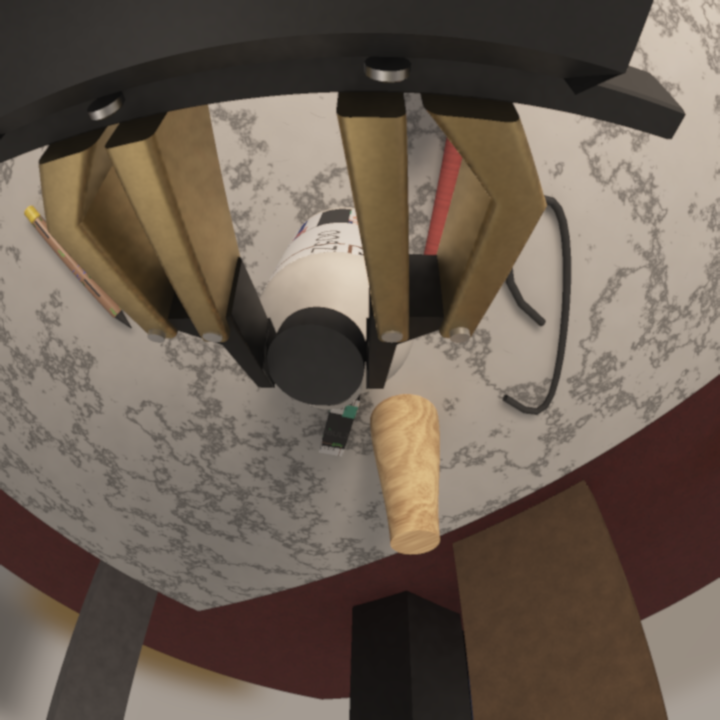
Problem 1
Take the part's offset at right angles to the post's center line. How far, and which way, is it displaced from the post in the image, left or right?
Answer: 3.7 mm left
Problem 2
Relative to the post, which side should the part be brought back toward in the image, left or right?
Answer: Right
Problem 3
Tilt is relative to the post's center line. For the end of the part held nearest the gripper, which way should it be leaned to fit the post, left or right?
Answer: right
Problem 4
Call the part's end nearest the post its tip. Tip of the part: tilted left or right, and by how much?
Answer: Right by 4°
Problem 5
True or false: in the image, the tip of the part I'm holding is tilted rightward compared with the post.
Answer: True
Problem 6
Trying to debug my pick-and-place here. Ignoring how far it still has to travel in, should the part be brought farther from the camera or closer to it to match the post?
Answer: Farther
